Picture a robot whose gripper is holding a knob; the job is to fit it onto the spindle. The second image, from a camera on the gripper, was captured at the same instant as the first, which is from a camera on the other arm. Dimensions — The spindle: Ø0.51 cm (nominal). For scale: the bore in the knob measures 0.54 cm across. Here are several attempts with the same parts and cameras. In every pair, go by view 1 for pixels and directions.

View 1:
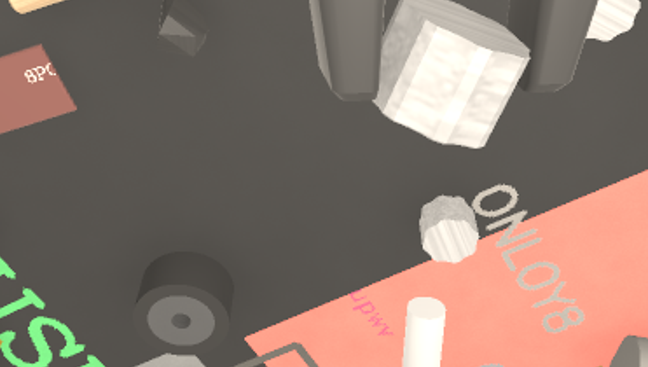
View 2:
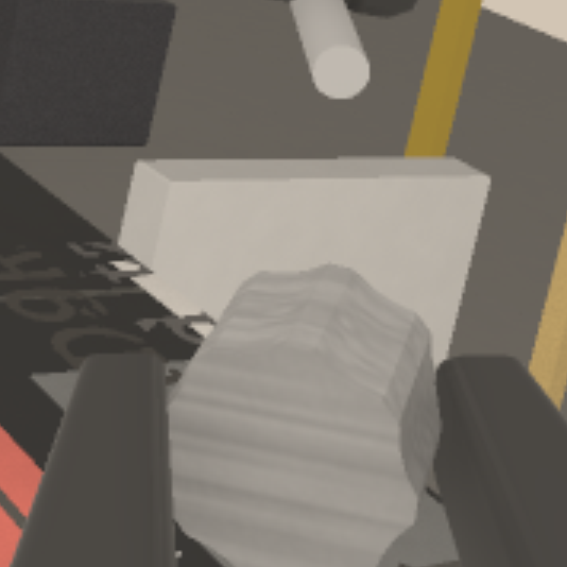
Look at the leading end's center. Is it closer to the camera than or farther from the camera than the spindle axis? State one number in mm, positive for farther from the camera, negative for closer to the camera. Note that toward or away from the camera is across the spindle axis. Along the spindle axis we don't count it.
17.8

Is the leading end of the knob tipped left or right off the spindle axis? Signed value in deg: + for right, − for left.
-20

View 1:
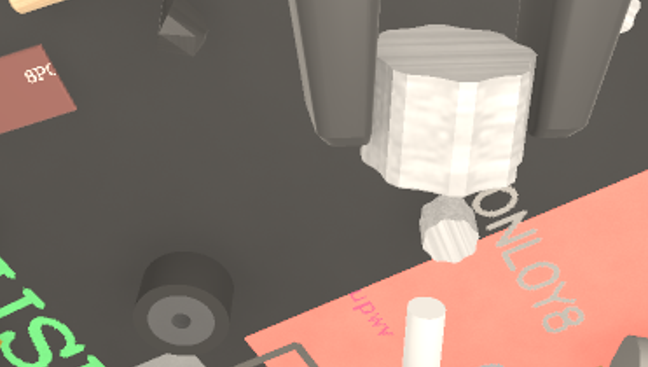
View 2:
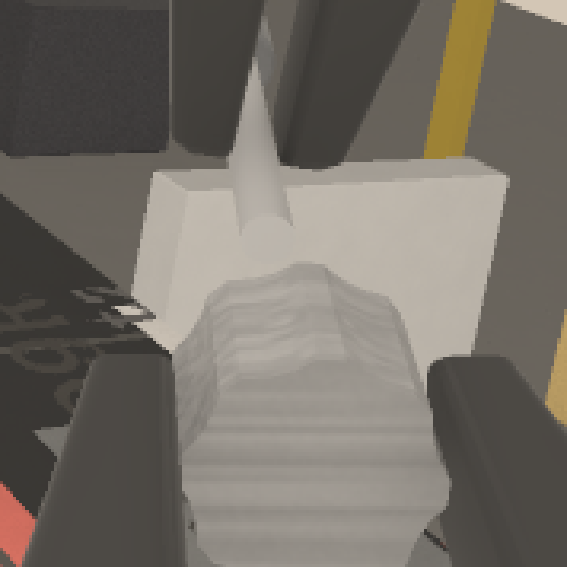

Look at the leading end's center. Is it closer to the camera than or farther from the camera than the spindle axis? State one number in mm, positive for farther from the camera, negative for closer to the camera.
0.0

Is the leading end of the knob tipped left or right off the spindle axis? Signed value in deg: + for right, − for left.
0

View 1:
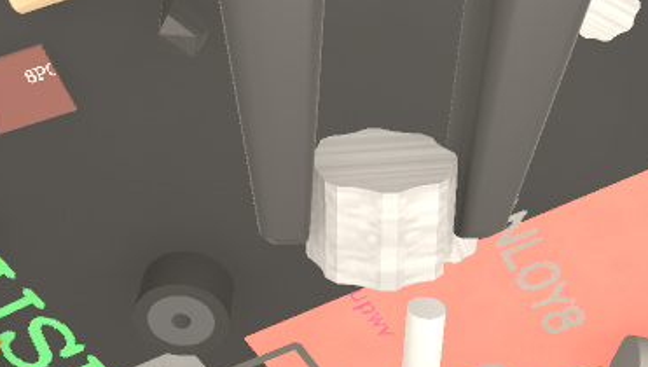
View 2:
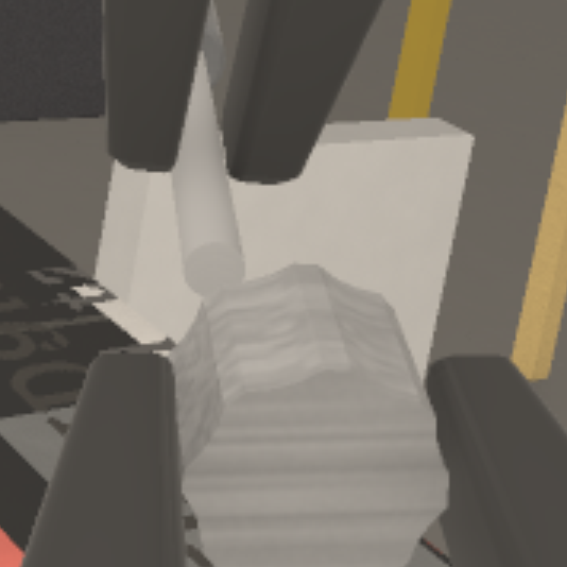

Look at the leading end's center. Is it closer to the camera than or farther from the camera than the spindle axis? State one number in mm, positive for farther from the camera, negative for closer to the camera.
4.1

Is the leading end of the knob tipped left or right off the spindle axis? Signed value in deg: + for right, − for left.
2

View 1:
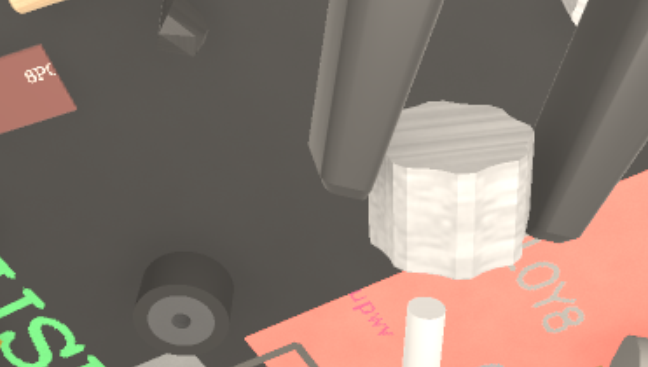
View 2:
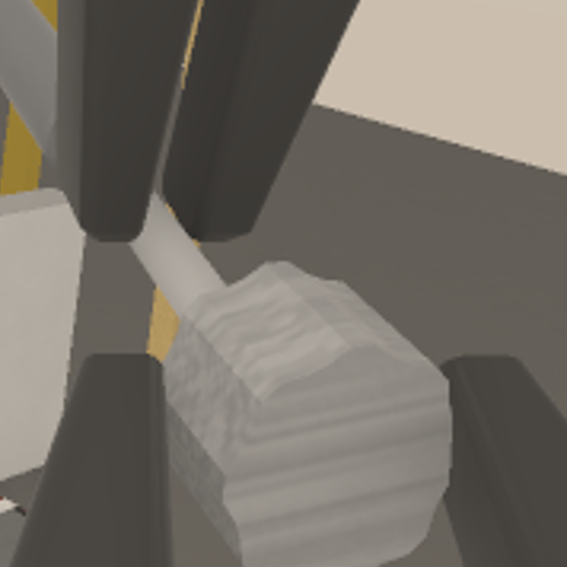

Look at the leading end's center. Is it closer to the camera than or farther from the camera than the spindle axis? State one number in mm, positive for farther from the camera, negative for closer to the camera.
-1.9

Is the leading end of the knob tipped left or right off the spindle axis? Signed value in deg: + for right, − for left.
4
